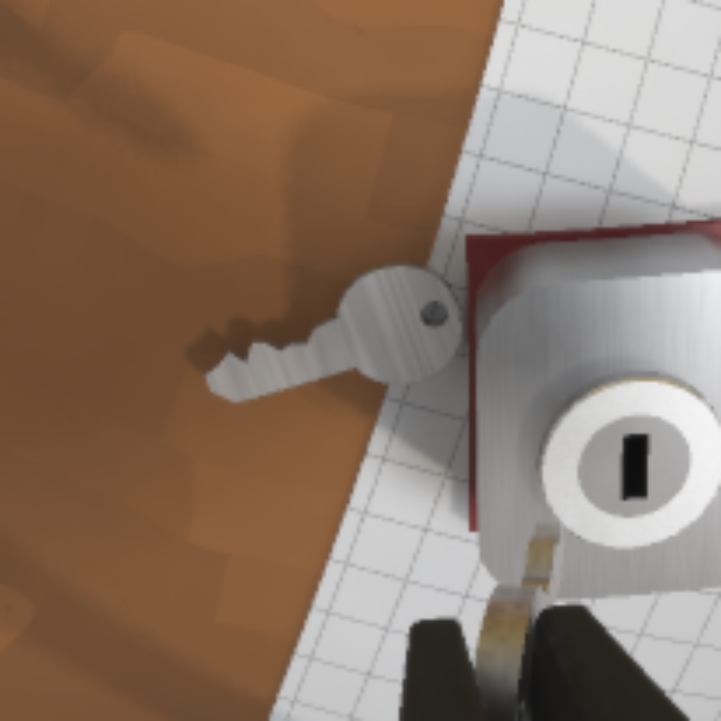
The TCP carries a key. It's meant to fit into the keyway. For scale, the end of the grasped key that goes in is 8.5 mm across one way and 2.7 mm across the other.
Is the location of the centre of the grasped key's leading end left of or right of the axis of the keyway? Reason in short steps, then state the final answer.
Leading end at (552, 535), keyway at (634, 466)
Gap along the axis ≈ 18.8 mm
Pushed straight in, it lands at (542, 470)
Its miss has a component of 89.9 px left
Scale that way ≈ 8.03 px/mm
Offset = 89.9 / 8.03 = 11.2 mm
Final answer: Left
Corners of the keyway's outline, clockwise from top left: (622, 435), (649, 433), (646, 497), (620, 500)
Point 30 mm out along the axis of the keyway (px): (674, 577)
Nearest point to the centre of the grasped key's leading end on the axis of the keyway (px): (657, 530)
